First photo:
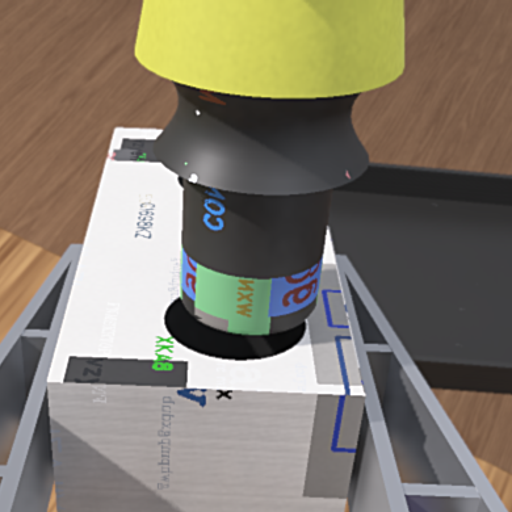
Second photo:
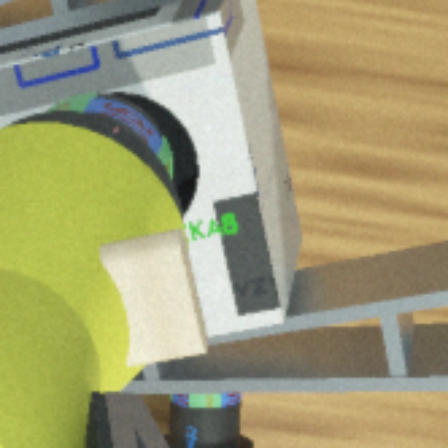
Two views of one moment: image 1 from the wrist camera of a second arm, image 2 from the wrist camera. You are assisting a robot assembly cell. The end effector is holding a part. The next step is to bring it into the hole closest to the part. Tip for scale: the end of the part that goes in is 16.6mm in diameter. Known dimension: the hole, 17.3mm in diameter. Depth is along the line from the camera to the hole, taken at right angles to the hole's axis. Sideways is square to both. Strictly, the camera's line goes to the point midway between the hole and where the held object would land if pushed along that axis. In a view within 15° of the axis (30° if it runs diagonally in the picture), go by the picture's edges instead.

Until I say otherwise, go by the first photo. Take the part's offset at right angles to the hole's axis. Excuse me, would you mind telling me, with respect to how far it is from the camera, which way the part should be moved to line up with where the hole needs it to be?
Nearer the camera
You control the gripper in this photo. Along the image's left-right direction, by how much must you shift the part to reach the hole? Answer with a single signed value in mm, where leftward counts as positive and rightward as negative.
+1.4 mm
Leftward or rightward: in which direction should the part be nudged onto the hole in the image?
Leftward
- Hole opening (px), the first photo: [234, 320]
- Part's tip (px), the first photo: [247, 299]
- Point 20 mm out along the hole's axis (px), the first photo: [246, 162]
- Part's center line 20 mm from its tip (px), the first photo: [261, 139]
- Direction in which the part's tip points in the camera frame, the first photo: [-0.03, 0.81, 0.59]
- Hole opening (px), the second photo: [119, 172]
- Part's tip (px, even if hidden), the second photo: [96, 168]
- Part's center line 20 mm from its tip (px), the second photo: [63, 232]
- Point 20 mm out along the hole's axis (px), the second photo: [87, 236]
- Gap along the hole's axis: 2.0 mm
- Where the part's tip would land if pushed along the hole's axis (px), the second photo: [99, 162]
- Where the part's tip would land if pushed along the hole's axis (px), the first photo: [246, 312]
